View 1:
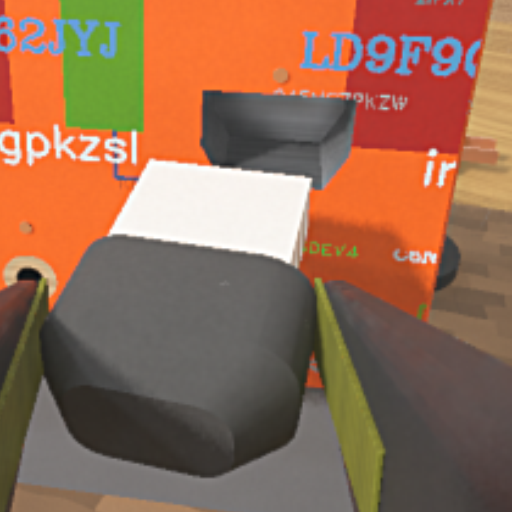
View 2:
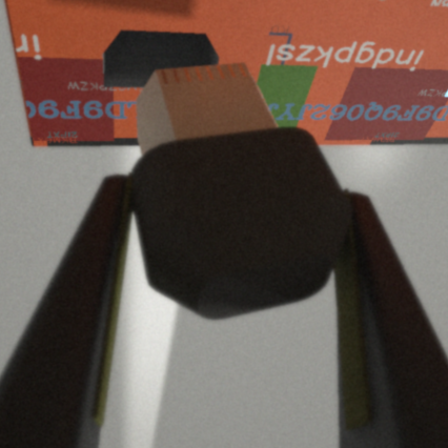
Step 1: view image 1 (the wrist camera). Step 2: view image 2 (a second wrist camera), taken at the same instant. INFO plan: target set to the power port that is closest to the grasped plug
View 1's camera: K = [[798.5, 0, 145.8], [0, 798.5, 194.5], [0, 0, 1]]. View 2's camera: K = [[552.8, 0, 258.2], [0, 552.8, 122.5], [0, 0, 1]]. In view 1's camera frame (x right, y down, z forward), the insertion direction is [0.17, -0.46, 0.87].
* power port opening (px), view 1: (274, 141)
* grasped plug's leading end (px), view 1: (229, 211)
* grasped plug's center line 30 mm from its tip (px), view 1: (163, 386)
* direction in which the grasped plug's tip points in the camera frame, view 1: [0.30, -0.56, 0.77]
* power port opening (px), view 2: (162, 61)
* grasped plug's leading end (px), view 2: (198, 98)
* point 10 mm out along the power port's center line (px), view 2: (164, 101)
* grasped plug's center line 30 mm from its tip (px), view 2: (253, 248)
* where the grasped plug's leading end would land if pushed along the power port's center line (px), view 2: (192, 44)
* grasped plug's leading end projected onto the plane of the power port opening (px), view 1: (236, 166)
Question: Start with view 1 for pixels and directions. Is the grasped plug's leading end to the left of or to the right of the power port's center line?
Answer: left
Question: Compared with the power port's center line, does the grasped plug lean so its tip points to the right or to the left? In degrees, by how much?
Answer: right, 7°
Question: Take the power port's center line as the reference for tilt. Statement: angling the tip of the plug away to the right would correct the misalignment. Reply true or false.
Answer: false
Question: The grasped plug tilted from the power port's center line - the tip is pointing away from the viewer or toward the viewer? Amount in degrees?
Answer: toward, 8°
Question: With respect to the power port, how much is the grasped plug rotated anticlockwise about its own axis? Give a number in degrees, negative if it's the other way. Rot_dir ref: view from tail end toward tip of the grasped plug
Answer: +2
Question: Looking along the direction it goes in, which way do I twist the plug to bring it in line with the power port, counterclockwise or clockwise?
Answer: Twist it 2° clockwise.
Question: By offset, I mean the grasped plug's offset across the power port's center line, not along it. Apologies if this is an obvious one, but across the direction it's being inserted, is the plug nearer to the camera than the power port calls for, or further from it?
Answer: further
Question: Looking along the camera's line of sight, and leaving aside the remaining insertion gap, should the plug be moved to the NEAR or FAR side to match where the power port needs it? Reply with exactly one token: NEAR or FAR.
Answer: NEAR
